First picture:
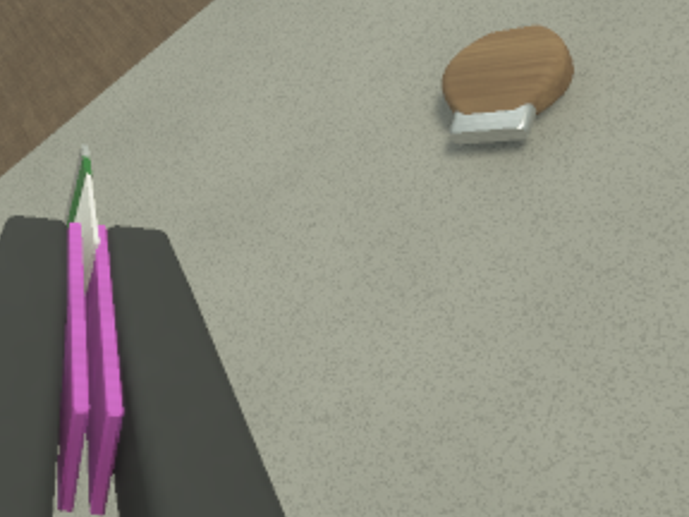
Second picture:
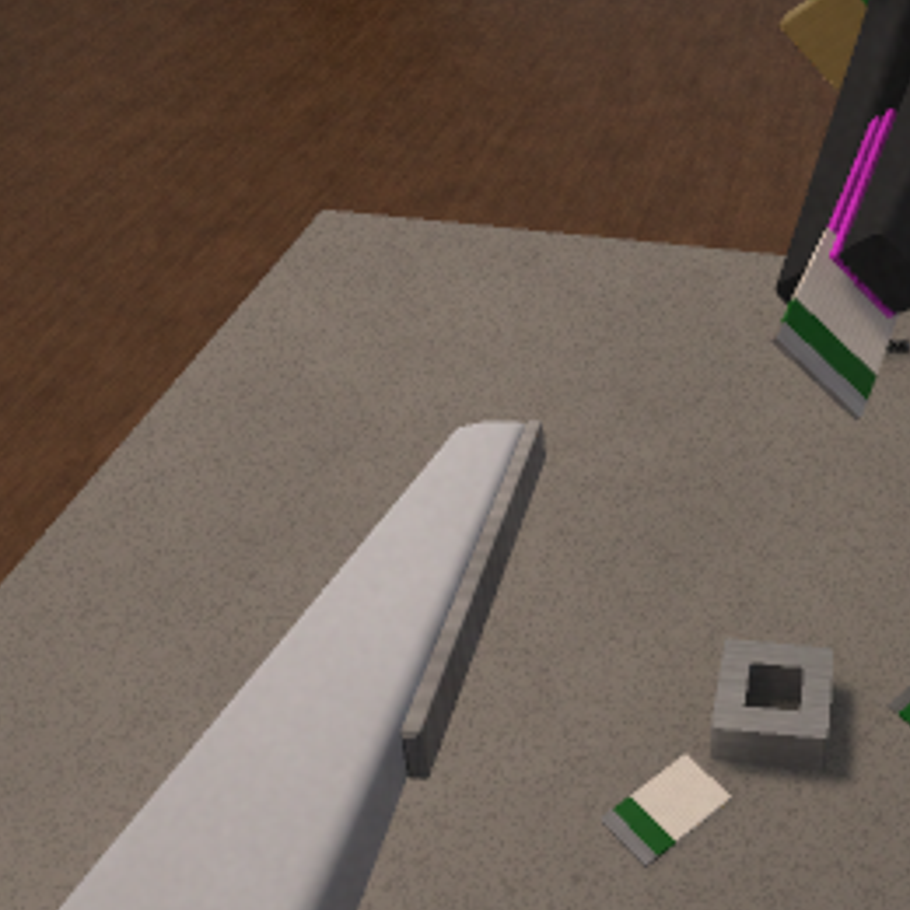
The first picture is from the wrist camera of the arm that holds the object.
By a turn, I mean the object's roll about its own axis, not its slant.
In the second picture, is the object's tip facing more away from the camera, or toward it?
toward
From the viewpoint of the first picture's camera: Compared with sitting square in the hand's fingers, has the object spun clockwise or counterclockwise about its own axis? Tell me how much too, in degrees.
5° clockwise
